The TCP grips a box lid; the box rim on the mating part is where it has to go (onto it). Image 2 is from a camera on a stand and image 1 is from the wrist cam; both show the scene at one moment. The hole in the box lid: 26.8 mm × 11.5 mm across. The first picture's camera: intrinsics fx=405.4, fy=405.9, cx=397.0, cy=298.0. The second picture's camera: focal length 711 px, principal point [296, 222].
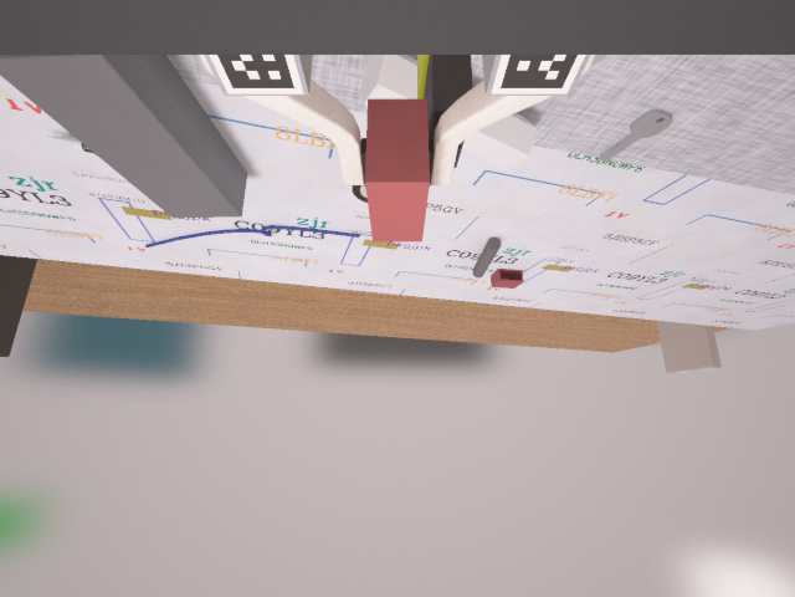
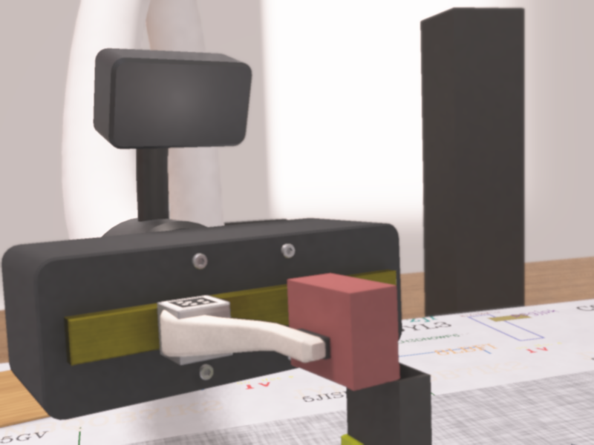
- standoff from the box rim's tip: 0.9 mm
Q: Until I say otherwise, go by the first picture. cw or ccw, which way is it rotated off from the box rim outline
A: ccw
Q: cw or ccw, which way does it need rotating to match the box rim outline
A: cw
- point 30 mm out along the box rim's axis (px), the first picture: [448, 232]
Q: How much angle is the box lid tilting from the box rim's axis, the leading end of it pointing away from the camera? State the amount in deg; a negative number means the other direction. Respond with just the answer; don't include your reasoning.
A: 2
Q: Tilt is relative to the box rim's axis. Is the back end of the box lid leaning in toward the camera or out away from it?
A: toward
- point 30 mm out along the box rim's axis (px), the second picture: [383, 263]
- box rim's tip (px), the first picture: [445, 140]
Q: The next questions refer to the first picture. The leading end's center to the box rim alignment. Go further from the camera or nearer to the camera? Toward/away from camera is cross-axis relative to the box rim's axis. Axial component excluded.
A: further
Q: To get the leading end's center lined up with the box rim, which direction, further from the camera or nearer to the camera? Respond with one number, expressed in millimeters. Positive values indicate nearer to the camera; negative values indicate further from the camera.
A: -2.3
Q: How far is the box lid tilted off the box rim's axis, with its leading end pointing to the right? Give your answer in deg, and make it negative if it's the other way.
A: -1
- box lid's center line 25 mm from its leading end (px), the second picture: [339, 283]
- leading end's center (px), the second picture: [342, 372]
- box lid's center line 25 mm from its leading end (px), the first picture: [397, 214]
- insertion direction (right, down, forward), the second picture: [0.04, 0.99, 0.11]
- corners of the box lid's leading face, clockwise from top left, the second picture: [291, 365], [333, 356], [399, 379], [353, 391]
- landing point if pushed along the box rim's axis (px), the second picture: [343, 375]
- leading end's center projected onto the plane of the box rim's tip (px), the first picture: [397, 136]
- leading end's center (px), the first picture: [397, 139]
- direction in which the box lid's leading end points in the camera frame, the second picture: [0.05, 1.00, 0.08]
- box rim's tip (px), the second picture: [386, 366]
